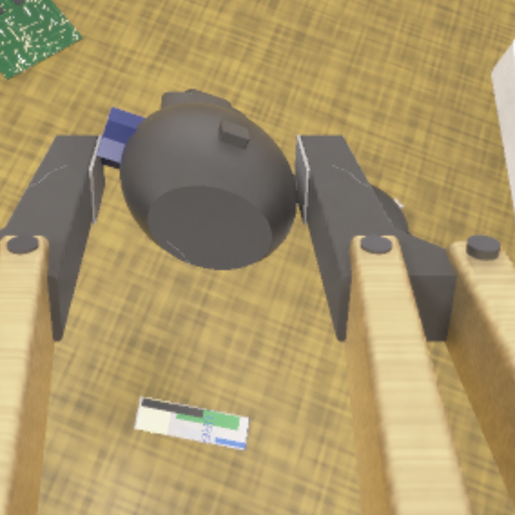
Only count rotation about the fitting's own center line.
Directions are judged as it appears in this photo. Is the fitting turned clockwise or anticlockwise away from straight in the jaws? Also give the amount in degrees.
Clockwise, 20°
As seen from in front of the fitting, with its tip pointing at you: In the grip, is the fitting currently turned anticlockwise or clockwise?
Anticlockwise
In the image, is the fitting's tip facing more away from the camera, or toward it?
Away
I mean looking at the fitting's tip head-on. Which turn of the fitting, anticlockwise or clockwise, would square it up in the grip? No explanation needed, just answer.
Clockwise
